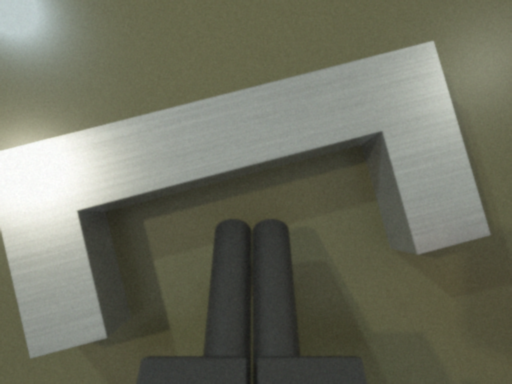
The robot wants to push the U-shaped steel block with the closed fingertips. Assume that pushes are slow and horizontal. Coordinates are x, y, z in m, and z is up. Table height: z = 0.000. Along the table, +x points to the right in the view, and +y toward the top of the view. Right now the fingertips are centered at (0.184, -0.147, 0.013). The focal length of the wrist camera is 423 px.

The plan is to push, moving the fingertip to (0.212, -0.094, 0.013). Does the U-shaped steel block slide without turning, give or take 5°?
No.
